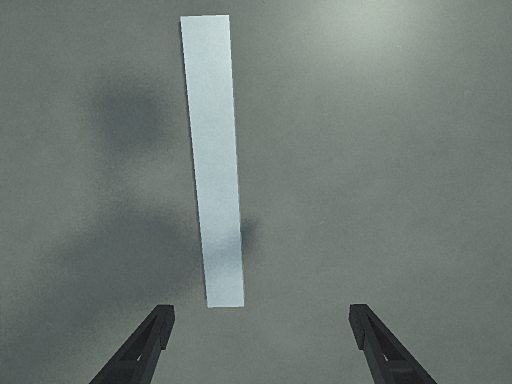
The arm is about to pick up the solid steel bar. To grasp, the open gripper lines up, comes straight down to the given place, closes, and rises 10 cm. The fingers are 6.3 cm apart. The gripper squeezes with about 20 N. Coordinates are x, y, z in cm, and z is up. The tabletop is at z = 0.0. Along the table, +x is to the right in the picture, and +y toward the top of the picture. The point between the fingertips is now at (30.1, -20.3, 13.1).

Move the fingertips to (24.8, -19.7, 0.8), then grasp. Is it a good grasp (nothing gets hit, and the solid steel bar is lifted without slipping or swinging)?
No.

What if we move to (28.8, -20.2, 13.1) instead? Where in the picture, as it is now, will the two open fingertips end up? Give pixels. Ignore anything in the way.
(137, 310) and (311, 309)

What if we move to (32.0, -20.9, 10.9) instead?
(232, 291) and (381, 291)

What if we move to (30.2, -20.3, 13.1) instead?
(177, 312) and (352, 311)

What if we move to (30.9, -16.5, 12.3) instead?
(193, 208) and (377, 207)

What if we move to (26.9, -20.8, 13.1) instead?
(90, 324) and (260, 324)

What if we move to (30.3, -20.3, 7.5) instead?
(202, 239) and (326, 238)
